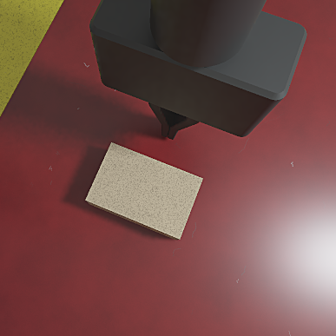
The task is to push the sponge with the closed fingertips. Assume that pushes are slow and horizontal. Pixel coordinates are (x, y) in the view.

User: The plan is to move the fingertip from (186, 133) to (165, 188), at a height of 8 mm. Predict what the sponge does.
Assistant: It slides, and turns clockwise by about 15° (seen from above).
